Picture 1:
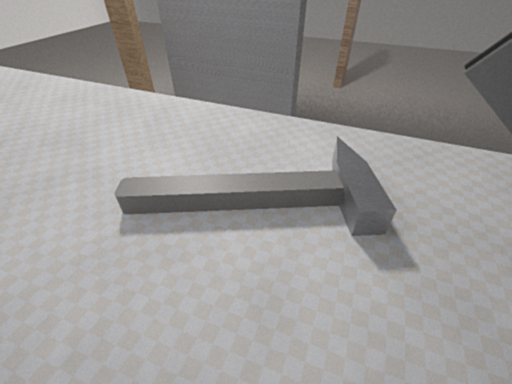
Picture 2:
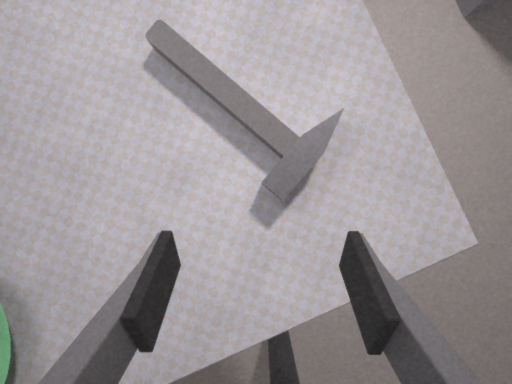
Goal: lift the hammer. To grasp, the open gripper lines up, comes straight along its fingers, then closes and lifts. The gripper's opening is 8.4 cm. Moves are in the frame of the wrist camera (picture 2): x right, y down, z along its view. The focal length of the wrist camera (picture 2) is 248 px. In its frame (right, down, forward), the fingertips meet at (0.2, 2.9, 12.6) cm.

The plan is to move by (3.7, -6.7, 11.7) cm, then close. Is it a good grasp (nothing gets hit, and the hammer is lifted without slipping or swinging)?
No

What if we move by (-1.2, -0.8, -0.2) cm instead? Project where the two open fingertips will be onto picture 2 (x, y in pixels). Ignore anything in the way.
(151, 233) and (319, 233)

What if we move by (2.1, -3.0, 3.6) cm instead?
(226, 190) and (354, 190)

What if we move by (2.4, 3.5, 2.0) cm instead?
(228, 300) and (371, 301)

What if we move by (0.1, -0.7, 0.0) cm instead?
(179, 235) and (345, 236)
